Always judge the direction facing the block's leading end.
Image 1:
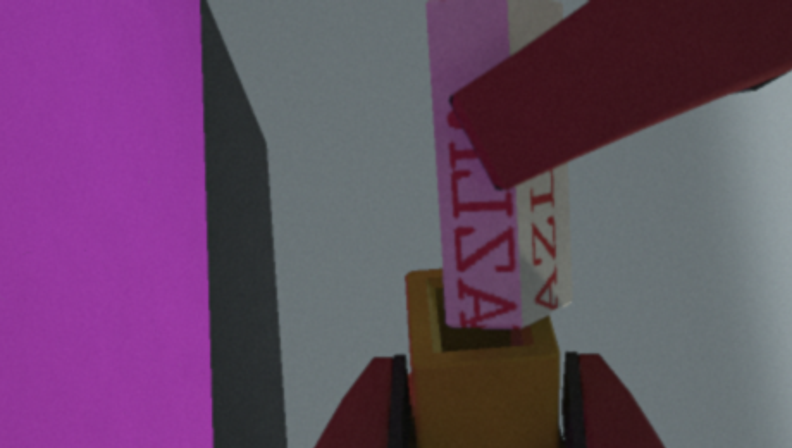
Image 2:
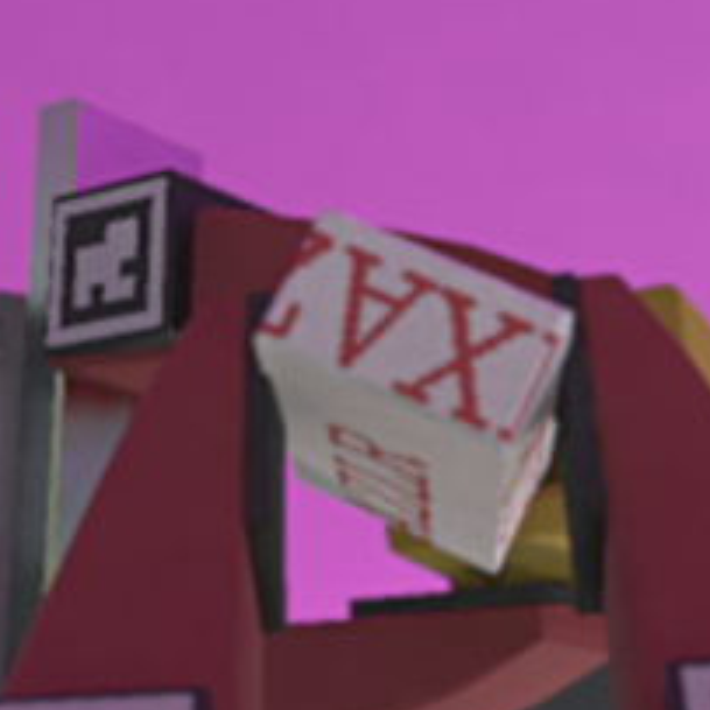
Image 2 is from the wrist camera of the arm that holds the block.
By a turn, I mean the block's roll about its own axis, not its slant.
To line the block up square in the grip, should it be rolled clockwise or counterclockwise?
clockwise

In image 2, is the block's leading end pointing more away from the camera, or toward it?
away

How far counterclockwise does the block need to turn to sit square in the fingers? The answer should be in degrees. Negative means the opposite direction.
-28.7
